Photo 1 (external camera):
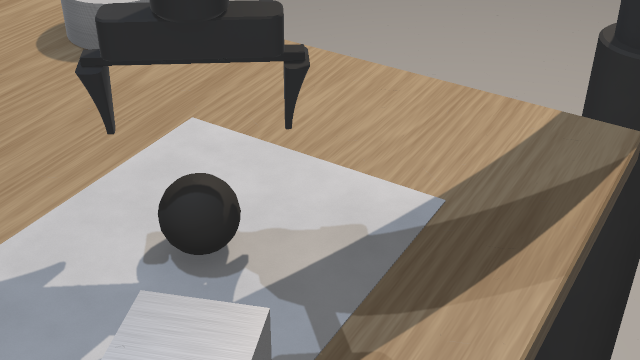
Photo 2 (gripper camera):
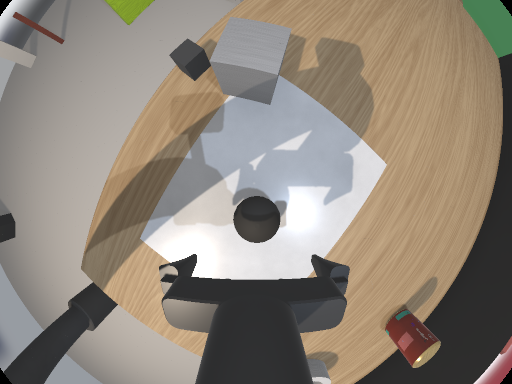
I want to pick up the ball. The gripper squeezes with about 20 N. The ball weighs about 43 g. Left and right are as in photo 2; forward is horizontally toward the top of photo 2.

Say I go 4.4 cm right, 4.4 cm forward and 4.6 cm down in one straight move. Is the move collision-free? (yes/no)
no
